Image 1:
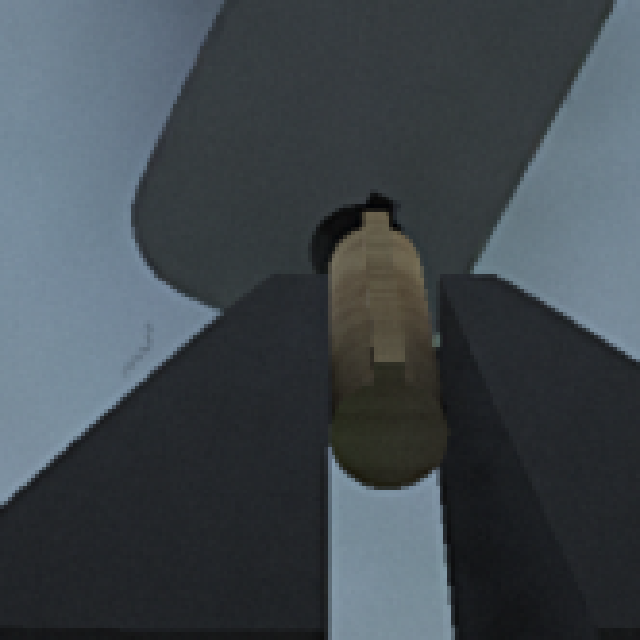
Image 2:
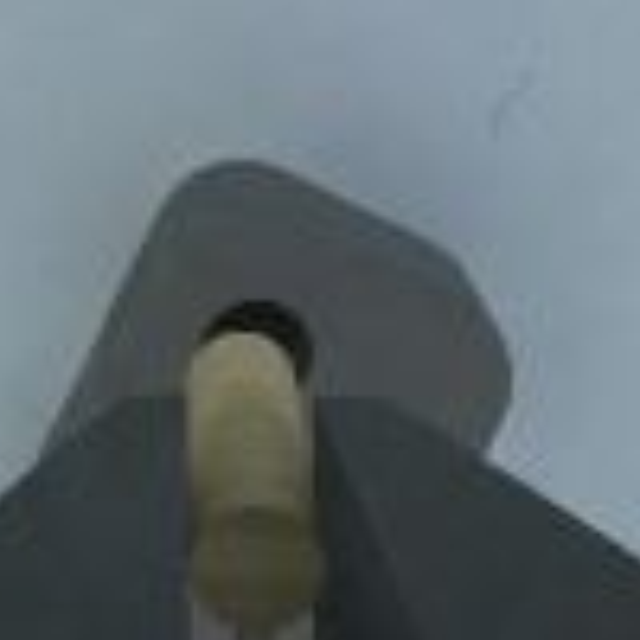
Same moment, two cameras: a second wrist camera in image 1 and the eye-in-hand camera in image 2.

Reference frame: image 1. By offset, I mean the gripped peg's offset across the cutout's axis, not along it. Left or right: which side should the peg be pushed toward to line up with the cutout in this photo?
left
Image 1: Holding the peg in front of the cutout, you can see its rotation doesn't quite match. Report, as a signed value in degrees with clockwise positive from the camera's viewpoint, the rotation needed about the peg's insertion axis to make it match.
+26 degrees
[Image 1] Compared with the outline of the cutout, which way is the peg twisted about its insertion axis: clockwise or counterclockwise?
It's twisted counterclockwise.
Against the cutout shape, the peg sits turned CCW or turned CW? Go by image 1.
CCW
